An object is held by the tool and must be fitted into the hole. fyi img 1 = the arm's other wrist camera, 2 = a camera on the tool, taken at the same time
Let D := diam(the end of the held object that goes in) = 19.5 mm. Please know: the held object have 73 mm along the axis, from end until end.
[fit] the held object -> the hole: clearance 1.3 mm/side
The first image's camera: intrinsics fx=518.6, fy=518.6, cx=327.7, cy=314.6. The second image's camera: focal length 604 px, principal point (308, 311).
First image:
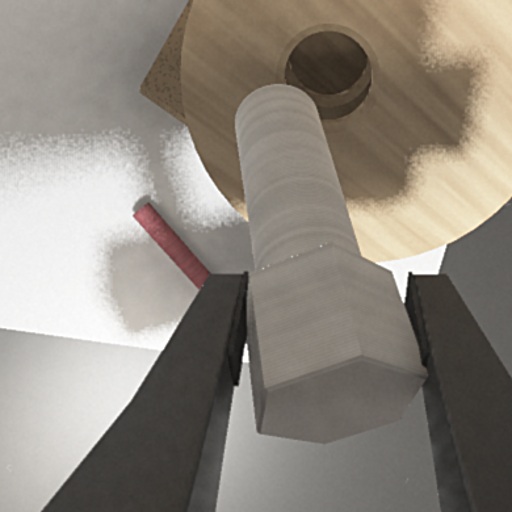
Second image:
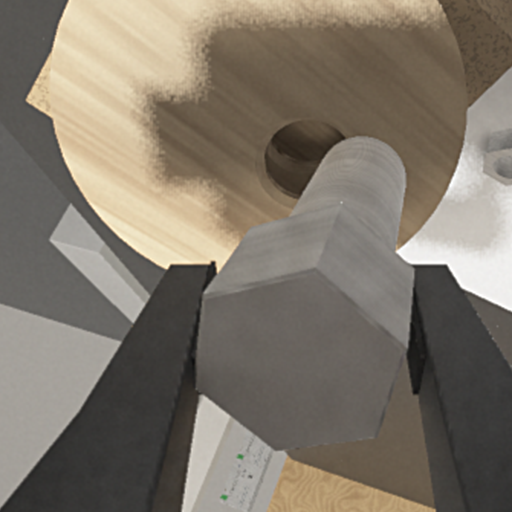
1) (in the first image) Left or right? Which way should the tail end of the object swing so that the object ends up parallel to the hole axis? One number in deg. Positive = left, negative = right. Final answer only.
+12
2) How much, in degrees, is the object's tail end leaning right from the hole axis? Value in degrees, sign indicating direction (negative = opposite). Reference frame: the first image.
+12
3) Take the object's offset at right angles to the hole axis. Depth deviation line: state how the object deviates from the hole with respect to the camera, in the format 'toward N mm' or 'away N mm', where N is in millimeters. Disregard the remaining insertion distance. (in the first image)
away 6.0 mm
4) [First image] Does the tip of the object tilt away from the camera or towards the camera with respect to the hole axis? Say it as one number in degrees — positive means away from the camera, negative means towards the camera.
-10
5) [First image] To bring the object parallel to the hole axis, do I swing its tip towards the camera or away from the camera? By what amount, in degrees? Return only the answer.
Away, 10 deg
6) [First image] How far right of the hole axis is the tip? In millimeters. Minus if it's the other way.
-11.2
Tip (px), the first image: (277, 124)
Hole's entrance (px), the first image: (328, 82)
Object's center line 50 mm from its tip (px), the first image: (314, 288)
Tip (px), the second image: (361, 180)
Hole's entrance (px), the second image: (308, 166)
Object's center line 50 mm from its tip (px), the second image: (325, 282)
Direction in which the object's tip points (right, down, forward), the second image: [0.19, -0.49, 0.85]
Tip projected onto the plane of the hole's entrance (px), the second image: (357, 149)
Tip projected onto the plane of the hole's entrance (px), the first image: (281, 100)
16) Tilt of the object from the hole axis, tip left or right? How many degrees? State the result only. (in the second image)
Right, 10 deg
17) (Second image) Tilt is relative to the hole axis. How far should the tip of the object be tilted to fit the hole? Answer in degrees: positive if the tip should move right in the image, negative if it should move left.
-10°
